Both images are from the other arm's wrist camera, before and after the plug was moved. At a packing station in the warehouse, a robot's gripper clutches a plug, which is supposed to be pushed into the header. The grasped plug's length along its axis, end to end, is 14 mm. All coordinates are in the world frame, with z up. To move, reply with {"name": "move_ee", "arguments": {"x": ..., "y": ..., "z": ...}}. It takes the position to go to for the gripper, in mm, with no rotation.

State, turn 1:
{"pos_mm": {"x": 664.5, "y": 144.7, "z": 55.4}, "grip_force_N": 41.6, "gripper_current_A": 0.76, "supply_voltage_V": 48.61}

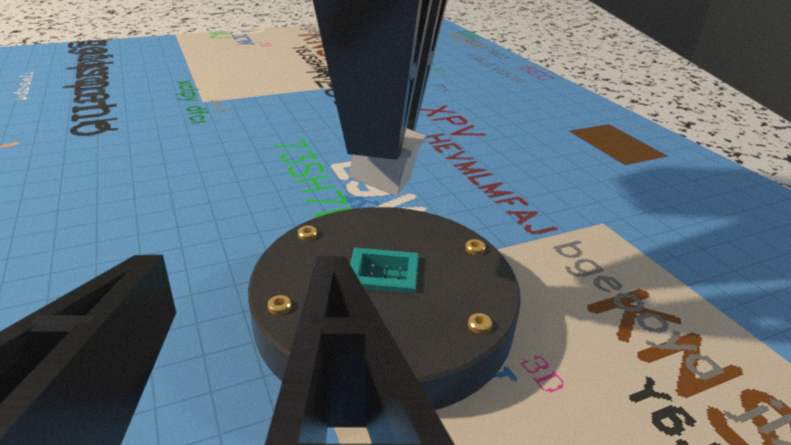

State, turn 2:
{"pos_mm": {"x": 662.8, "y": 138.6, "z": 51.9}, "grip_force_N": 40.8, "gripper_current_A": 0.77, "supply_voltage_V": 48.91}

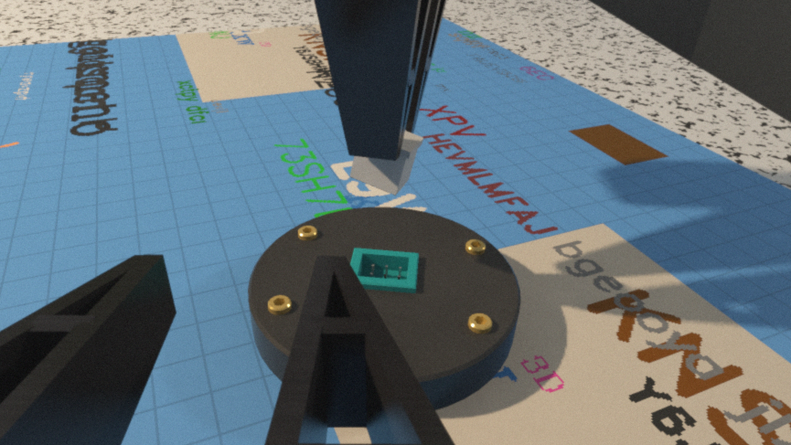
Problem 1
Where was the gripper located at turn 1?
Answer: {"x": 664.5, "y": 144.7, "z": 55.4}
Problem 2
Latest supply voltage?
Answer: 48.91 V
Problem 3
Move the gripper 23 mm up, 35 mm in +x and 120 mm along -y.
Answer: {"name": "move_ee", "arguments": {"x": 697.8, "y": 18.6, "z": 74.9}}
